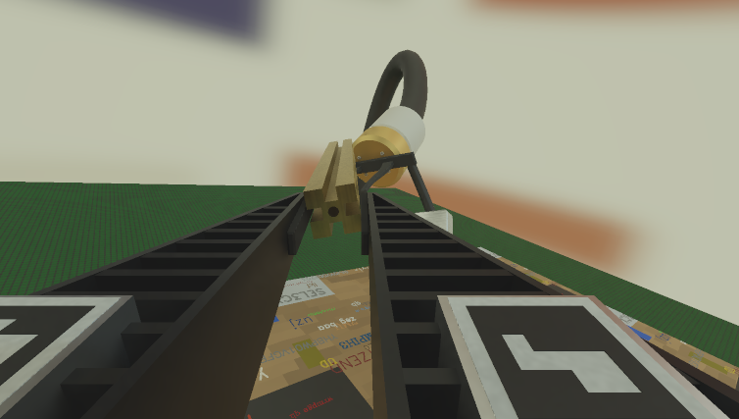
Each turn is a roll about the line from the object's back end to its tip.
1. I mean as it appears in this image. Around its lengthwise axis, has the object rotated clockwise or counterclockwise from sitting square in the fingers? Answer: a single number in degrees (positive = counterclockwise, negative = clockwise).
9.3
